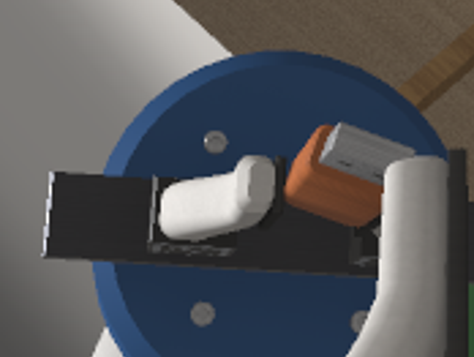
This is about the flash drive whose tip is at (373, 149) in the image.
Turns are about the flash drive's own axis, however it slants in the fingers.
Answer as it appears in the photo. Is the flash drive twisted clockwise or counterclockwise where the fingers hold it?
Clockwise

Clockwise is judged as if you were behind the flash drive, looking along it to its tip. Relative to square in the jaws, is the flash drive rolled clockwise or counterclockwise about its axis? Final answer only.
Counterclockwise
